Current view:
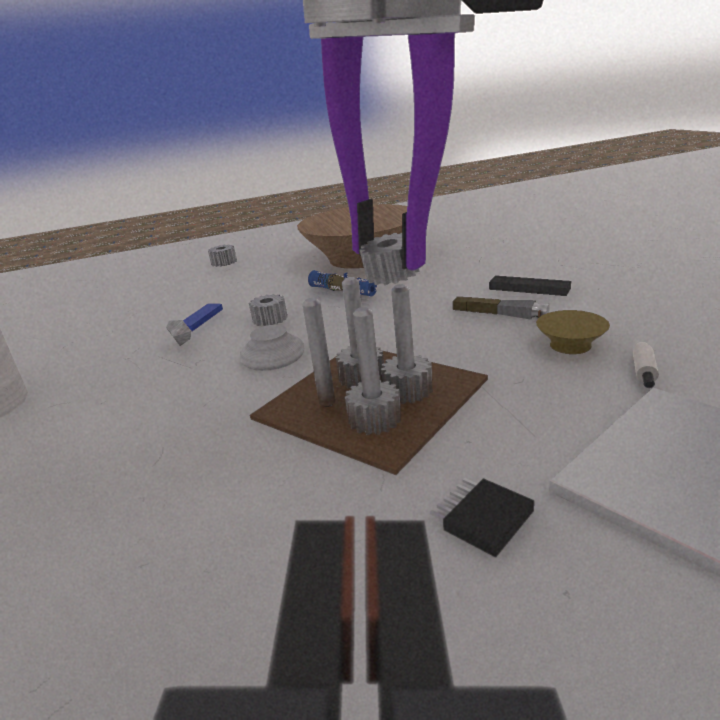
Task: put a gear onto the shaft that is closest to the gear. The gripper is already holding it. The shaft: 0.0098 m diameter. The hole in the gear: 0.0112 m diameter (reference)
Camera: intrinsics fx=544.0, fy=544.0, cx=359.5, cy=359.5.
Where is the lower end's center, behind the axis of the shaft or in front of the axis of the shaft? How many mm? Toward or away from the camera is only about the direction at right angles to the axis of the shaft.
Behind, 0.7 mm

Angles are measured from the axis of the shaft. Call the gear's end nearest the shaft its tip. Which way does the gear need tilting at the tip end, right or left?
Left

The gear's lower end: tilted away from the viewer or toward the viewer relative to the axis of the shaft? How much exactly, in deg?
Away, 3°

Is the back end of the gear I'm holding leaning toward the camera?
Yes.

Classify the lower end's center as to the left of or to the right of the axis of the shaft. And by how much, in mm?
Left, 2.8 mm
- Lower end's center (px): (393, 273)
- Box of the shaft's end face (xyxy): [394, 284, 405, 287]
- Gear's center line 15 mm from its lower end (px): (387, 246)
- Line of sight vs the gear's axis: 68°
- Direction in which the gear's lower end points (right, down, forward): [0.23, 0.84, 0.50]
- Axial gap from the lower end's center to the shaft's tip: 7.3 mm
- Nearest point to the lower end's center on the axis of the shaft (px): (398, 273)
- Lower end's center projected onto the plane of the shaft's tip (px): (394, 286)
